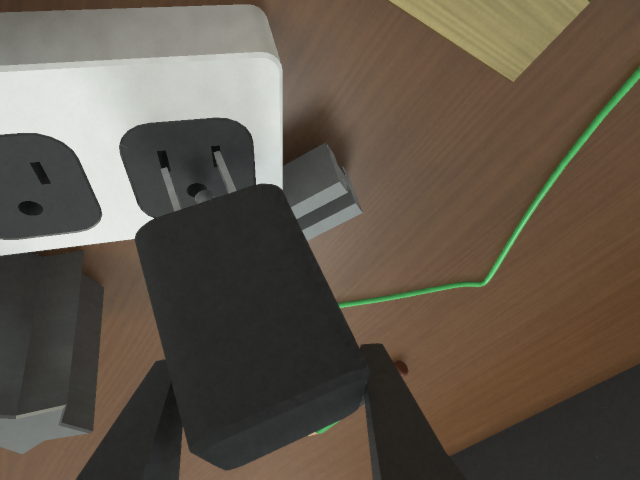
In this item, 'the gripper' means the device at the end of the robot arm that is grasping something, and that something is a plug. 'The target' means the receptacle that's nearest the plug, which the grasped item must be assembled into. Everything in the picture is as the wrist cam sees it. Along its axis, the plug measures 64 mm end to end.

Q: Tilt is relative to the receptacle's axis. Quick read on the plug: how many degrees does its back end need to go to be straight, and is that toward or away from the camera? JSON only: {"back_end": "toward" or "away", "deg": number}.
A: {"back_end": "toward", "deg": 4}

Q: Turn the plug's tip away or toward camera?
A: away

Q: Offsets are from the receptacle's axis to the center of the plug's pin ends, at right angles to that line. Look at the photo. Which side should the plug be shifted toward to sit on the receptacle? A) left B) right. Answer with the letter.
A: A

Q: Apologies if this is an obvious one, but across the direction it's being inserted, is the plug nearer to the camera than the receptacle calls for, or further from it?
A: nearer

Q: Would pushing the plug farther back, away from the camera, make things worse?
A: No

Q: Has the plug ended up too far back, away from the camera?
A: No

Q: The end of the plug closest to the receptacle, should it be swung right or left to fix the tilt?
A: It should be swung right.

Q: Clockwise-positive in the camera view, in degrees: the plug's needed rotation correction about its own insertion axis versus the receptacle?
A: 6°

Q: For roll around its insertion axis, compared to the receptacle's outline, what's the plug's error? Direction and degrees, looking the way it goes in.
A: Counterclockwise 6°
